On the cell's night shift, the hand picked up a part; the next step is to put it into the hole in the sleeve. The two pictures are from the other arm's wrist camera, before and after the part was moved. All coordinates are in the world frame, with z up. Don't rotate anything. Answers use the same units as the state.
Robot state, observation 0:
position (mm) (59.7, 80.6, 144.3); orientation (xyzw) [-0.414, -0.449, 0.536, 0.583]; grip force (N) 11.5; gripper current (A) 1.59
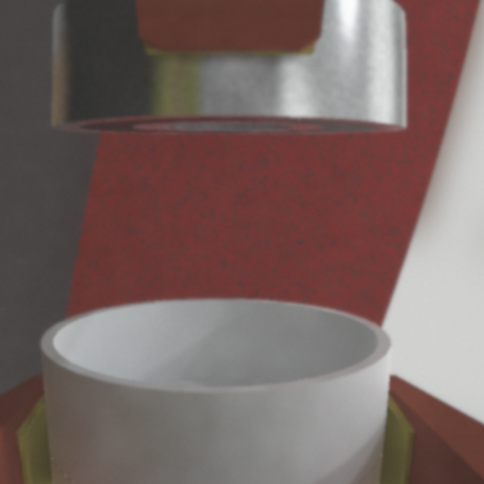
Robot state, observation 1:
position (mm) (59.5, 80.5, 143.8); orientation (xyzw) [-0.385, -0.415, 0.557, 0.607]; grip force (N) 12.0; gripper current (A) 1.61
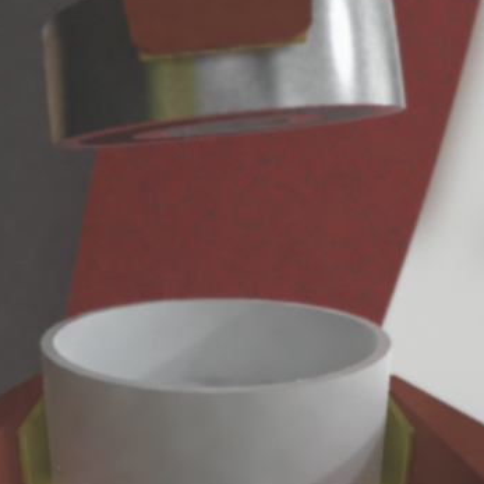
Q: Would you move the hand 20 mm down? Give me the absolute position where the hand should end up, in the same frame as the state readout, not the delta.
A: (59.5, 80.5, 123.8)
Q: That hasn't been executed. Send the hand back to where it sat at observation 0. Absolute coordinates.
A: (59.7, 80.6, 144.3)
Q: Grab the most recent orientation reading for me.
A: [-0.385, -0.415, 0.557, 0.607]
